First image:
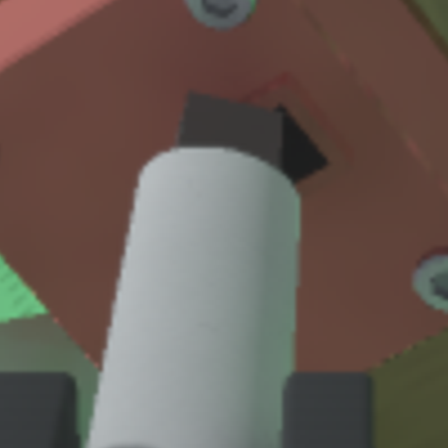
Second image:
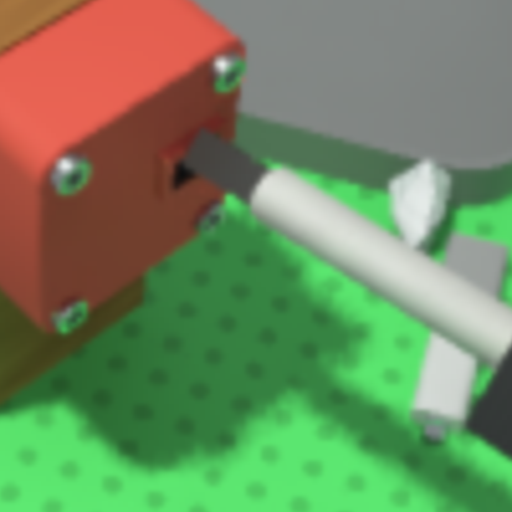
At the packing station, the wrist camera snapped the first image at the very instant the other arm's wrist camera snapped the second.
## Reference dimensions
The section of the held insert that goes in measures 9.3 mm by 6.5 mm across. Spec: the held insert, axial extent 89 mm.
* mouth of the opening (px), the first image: (262, 159)
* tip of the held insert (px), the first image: (227, 130)
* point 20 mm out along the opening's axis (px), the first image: (226, 275)
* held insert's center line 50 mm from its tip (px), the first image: (194, 407)
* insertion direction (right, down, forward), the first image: [0.13, -0.44, 0.89]
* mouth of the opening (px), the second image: (196, 163)
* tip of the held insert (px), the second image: (200, 149)
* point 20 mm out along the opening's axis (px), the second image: (280, 237)
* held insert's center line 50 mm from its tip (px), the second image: (458, 311)
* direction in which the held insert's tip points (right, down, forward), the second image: [-0.77, -0.54, 0.32]
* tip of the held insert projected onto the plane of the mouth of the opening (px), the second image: (196, 145)
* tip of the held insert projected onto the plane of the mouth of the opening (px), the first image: (229, 124)
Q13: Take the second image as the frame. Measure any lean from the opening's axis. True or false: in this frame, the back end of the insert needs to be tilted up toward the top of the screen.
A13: False
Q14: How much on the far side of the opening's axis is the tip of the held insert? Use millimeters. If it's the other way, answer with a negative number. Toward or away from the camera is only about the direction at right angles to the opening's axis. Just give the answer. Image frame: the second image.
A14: -4
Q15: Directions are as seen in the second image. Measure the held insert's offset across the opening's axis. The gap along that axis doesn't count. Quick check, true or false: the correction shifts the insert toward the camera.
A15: False
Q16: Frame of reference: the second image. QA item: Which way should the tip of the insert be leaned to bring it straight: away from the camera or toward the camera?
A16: The tip should be leaned 5° away from the camera.
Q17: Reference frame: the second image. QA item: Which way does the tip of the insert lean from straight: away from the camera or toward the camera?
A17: The tip leans 5° toward the camera.
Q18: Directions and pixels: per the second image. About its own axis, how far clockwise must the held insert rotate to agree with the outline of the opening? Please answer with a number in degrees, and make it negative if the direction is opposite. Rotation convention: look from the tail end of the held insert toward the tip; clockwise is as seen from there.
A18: -50
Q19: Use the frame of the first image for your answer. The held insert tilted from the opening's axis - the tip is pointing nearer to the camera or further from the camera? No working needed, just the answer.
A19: further
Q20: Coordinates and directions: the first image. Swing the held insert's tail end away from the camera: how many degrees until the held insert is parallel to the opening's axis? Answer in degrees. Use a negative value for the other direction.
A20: 8
